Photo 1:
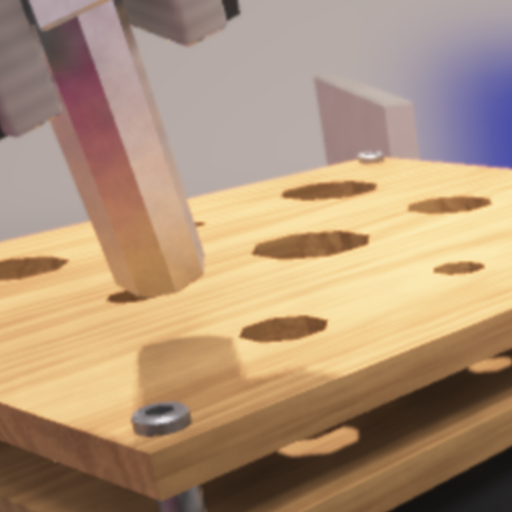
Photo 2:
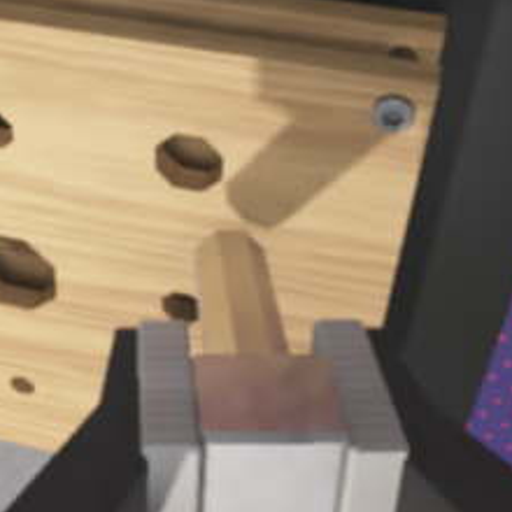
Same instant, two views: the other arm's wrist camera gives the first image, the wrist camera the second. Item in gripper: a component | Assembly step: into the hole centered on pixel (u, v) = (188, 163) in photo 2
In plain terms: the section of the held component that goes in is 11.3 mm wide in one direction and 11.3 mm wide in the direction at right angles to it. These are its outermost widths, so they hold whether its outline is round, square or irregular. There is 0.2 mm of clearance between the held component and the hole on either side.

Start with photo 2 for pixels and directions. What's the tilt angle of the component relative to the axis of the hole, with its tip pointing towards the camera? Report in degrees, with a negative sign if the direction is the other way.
-17

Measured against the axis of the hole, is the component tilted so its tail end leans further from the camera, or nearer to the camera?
nearer

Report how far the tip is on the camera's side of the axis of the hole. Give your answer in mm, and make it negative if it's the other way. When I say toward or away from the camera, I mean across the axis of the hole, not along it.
-9.5

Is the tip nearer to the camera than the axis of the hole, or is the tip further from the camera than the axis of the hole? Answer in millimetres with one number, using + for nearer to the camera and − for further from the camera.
-9.5

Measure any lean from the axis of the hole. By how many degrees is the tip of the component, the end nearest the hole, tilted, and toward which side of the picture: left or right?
13° to the left

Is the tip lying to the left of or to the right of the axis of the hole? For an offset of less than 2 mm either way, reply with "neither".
right

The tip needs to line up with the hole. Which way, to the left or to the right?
left
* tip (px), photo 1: [163, 274]
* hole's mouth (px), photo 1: [284, 328]
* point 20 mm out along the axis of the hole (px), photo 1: [256, 179]
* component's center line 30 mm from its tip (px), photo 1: [84, 58]
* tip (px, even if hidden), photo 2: [228, 257]
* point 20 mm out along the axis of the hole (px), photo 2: [158, 243]
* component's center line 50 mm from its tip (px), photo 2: [265, 462]
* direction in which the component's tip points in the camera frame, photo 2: [0.00, -0.47, 0.88]
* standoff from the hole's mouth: 8.4 mm
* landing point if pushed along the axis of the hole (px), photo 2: [238, 224]
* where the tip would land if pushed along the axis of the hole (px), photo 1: [176, 334]

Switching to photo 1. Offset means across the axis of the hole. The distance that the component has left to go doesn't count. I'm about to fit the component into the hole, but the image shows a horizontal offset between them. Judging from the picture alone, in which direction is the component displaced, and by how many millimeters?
Left, 14.0 mm.
